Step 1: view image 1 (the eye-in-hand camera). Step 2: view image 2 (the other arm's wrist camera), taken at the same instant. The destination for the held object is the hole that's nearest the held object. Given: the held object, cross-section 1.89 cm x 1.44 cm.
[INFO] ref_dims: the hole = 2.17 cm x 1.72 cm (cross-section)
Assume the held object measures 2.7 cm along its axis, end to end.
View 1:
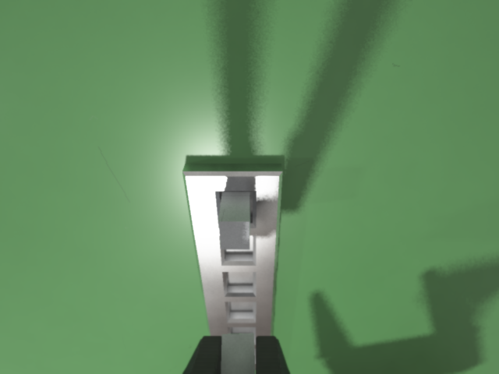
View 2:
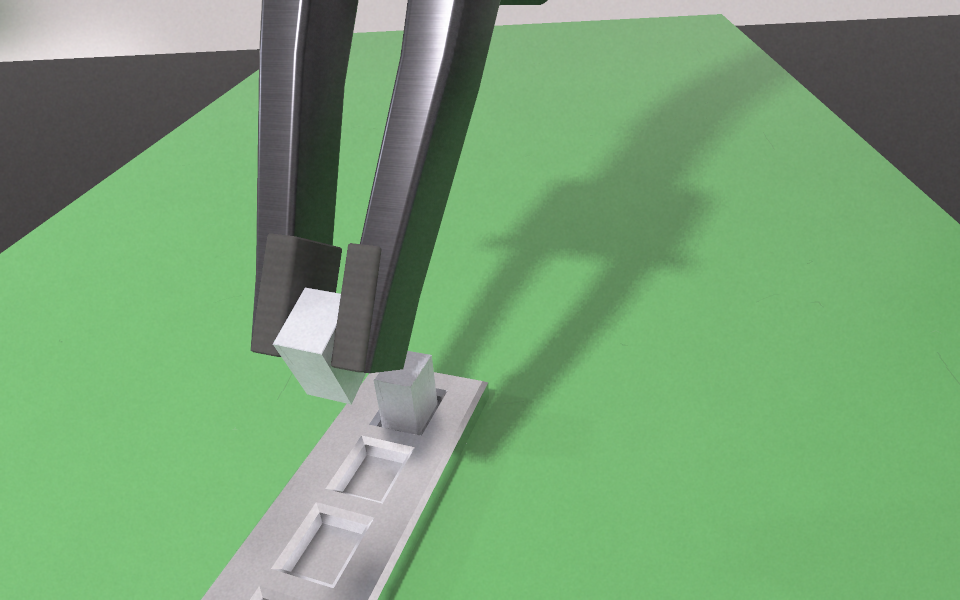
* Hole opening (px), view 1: (238, 251)
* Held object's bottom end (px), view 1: (238, 337)
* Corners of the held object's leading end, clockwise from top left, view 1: (221, 334), (254, 333), (253, 339), (224, 340)
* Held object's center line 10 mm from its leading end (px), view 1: (238, 361)
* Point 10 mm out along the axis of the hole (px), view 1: (237, 264)
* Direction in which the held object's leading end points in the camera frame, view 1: [-0.03, -0.82, 0.57]
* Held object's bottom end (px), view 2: (342, 371)
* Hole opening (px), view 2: (371, 467)
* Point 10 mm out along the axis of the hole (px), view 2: (366, 446)
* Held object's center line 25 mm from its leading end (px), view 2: (314, 322)
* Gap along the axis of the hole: 47.5 mm
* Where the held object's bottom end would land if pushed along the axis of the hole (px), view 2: (367, 483)
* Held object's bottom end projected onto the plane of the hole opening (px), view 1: (241, 259)

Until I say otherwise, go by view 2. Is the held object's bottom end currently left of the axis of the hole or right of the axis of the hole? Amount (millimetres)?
Left, 2.5 mm

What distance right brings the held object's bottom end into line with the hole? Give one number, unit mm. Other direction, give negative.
2.5

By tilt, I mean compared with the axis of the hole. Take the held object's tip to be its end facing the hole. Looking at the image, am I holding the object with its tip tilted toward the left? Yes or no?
No

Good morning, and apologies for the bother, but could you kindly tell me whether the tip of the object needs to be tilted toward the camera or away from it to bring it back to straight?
Toward

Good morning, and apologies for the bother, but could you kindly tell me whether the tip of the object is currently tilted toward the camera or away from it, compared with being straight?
Away

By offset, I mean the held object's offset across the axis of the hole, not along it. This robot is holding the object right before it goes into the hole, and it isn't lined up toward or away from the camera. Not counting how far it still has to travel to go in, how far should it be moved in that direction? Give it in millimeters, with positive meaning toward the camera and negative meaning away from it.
-6.7 mm

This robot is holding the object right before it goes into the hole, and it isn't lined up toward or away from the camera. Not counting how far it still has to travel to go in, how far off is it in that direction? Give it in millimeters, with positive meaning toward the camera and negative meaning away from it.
+6.7 mm
